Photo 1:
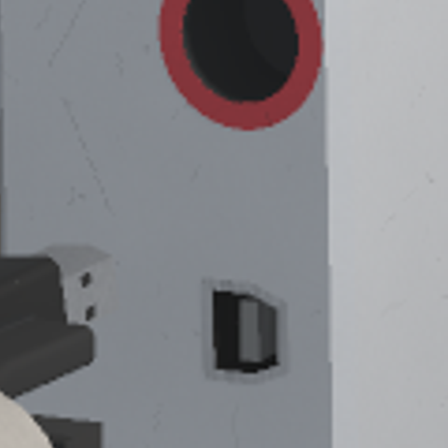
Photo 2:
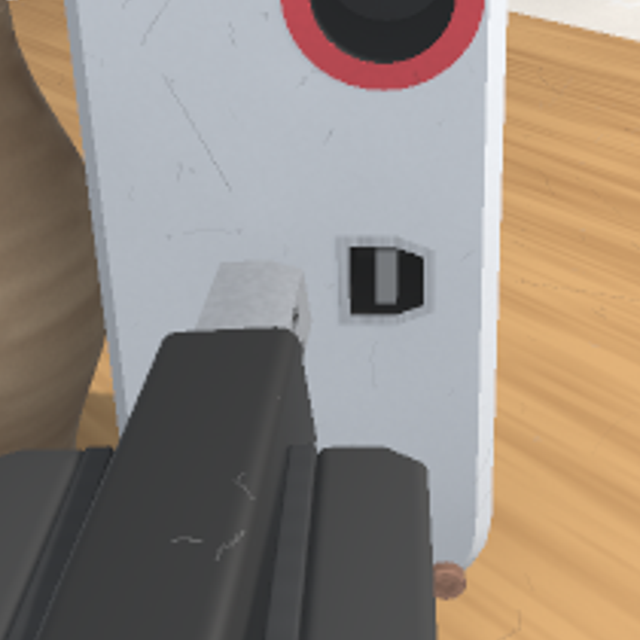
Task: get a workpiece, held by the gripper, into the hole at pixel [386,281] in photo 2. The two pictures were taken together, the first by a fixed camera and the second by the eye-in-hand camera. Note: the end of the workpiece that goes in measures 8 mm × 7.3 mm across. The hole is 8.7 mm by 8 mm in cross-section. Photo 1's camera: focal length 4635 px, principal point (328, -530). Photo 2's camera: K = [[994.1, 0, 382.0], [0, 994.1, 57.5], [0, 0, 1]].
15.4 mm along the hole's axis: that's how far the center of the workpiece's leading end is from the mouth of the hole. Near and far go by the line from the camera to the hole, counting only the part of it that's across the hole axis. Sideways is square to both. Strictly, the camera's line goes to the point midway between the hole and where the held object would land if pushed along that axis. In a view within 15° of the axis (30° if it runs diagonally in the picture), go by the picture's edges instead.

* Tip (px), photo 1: (88, 281)
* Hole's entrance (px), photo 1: (245, 333)
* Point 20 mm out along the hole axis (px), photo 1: (153, 379)
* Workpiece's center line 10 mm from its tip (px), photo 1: (36, 307)
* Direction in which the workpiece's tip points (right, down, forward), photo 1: [0.50, -0.12, 0.86]
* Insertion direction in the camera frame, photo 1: [0.46, -0.07, 0.88]
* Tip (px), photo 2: (268, 296)
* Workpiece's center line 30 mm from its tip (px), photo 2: (183, 585)
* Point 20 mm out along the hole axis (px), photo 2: (380, 406)
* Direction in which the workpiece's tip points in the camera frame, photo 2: [0.07, -0.38, 0.92]
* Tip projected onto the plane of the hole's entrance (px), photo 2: (288, 213)
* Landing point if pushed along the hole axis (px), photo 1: (161, 248)

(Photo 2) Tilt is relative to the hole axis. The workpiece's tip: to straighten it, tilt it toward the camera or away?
Away, by 3°.

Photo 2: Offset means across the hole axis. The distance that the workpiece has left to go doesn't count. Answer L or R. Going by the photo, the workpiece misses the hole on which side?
L

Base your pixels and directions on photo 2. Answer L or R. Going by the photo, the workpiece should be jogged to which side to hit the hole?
R

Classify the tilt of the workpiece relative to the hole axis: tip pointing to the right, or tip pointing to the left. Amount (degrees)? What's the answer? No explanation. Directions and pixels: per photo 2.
Right, 2°

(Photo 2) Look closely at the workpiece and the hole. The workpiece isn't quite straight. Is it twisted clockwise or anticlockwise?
anticlockwise

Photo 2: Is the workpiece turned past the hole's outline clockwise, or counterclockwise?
counterclockwise

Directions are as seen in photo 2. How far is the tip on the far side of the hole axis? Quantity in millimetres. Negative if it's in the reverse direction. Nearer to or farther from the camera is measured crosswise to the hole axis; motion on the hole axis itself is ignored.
-6.6

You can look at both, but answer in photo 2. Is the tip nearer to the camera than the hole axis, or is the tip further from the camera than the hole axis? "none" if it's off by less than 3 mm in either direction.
Nearer

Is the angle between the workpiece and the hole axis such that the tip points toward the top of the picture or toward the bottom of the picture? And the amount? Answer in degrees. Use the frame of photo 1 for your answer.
Up, 1°
